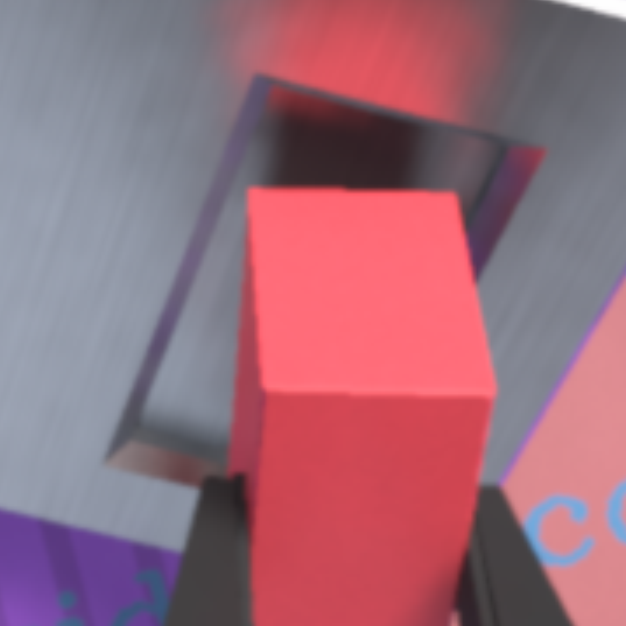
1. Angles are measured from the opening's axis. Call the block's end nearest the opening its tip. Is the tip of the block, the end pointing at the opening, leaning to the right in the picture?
No
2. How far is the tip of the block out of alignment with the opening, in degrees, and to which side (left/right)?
3 degrees, left
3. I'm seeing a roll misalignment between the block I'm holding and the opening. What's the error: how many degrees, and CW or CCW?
14° CCW
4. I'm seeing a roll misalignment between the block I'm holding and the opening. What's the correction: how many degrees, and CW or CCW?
14° CW
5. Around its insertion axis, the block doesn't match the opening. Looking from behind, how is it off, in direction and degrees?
Counter-clockwise by 14°
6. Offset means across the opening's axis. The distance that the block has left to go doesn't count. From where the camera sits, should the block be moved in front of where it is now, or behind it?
in front
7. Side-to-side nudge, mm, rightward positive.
-1.9 mm
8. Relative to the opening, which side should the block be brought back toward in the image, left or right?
Left
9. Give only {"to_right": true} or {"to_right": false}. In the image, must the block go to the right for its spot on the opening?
{"to_right": false}
